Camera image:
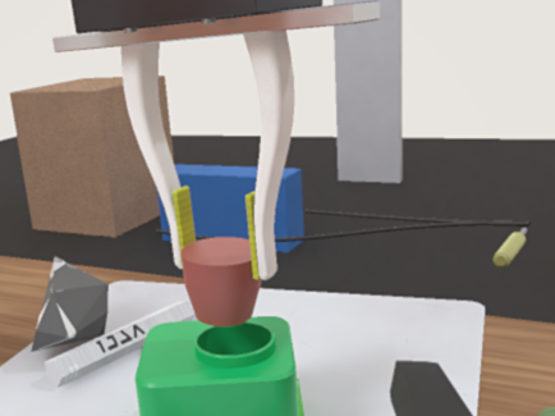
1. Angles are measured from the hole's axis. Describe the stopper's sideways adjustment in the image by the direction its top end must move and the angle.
Left, 3°

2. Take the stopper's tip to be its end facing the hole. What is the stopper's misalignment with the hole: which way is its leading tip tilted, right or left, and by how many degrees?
Left, 3 degrees

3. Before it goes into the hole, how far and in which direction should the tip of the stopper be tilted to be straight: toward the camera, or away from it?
2° toward the camera

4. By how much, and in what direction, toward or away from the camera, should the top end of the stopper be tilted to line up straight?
2° away from the camera

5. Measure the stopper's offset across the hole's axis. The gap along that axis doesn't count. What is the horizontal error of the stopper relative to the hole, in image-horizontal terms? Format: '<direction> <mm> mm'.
left 3.3 mm

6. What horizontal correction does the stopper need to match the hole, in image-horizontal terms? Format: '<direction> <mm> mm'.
right 3.3 mm
